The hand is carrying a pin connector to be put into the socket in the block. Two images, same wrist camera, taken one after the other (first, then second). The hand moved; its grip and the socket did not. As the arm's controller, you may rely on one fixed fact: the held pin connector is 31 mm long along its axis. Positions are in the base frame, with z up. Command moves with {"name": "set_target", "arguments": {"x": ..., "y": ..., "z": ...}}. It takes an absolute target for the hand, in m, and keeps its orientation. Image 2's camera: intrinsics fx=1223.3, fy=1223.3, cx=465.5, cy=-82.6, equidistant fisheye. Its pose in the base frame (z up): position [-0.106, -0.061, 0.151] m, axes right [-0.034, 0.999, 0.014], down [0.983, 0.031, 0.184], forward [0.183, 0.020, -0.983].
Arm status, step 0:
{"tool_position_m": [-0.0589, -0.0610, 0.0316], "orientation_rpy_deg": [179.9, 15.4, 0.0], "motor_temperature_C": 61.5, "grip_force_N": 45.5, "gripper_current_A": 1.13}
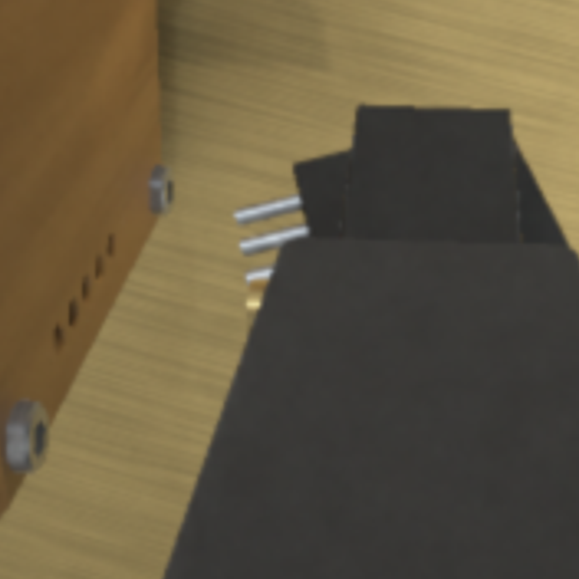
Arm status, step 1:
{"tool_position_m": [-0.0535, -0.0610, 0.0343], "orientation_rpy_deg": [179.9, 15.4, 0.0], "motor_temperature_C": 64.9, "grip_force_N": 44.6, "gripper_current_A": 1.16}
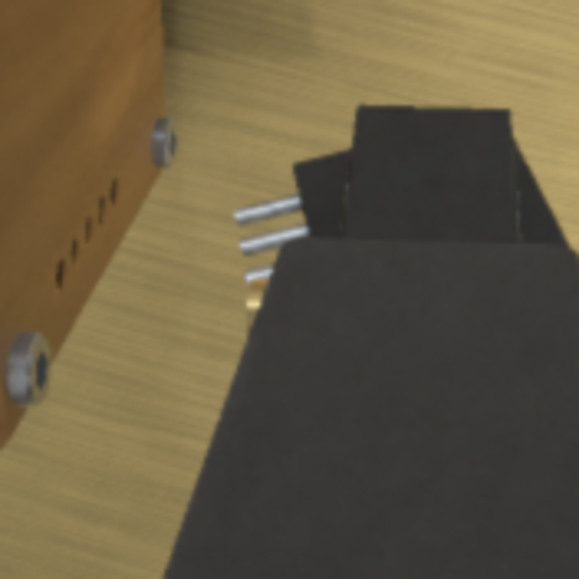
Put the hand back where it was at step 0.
{"name": "set_target", "arguments": {"x": -0.0589, "y": -0.0610, "z": 0.0316}}
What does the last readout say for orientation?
[179.9, 15.4, 0.0]
